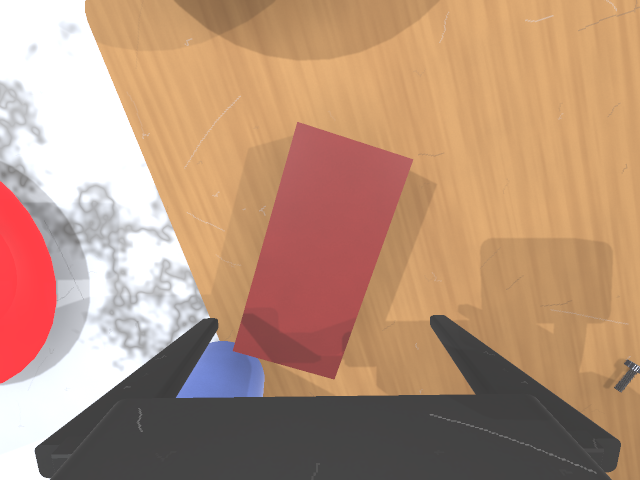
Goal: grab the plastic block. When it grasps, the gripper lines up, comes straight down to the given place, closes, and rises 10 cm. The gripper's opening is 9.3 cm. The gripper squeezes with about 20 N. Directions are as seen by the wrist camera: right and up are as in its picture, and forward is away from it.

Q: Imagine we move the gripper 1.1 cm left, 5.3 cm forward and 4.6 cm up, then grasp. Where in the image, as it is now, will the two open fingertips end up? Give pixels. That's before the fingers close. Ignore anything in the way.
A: (226, 224) and (383, 221)

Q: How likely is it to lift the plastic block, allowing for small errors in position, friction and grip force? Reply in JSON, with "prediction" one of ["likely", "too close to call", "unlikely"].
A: {"prediction": "likely"}
